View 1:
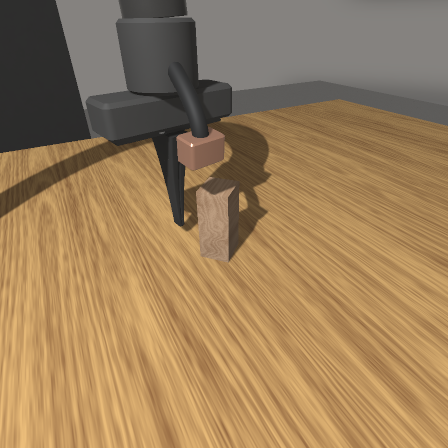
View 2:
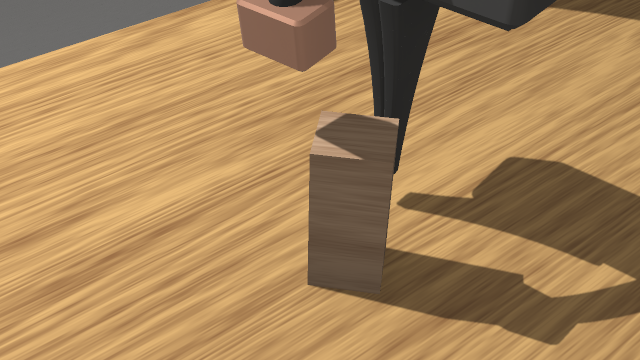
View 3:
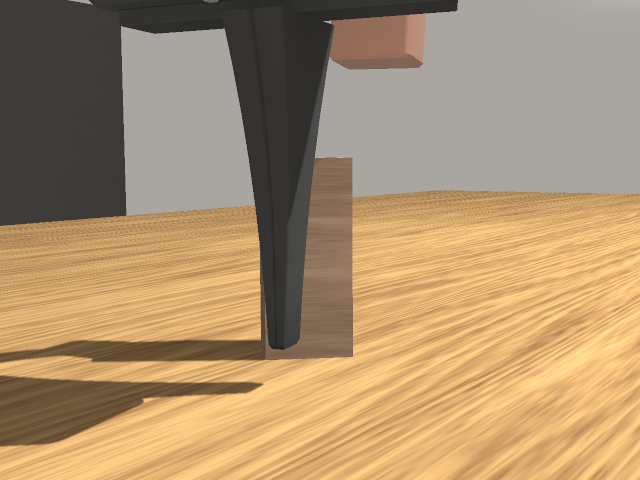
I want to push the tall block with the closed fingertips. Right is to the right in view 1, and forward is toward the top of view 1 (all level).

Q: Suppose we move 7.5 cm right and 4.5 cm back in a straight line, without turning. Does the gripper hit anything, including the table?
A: Yes
